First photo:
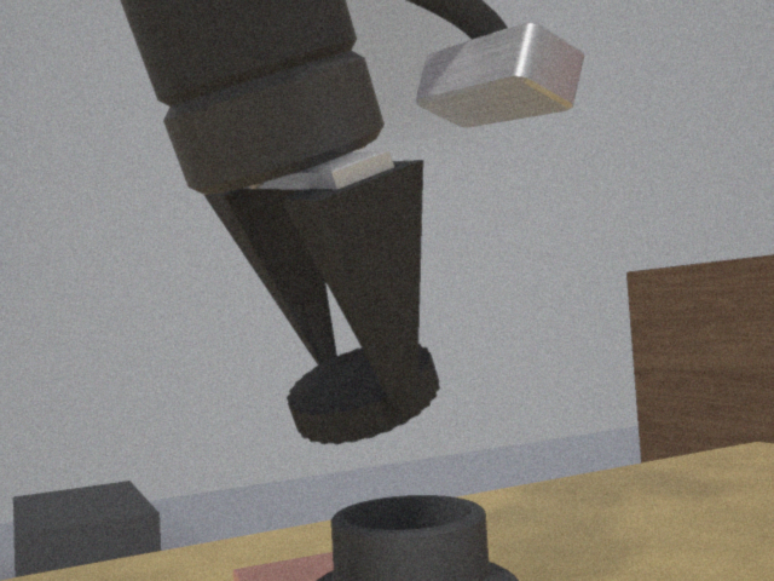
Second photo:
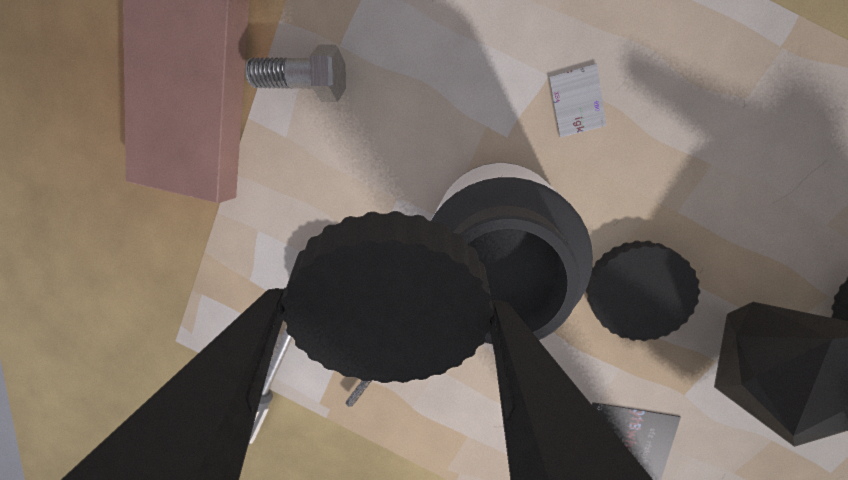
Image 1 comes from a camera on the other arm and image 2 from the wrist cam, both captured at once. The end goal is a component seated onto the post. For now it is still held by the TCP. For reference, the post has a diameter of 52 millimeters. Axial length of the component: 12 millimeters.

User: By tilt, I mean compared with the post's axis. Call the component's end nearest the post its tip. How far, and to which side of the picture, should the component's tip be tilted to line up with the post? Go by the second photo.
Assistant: 11° to the right
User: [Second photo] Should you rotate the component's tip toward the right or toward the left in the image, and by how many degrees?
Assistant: Toward the right, 11°
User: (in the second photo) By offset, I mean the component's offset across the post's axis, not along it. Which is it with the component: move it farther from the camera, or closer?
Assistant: Move it farther from the camera, 4.2 mm.
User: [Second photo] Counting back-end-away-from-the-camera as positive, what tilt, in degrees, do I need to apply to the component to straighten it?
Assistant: -21 degrees
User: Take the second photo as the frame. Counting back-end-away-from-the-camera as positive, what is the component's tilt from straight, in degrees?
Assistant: 21 degrees
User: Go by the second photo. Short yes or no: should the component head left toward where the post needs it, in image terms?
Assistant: No
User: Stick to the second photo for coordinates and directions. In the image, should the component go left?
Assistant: No
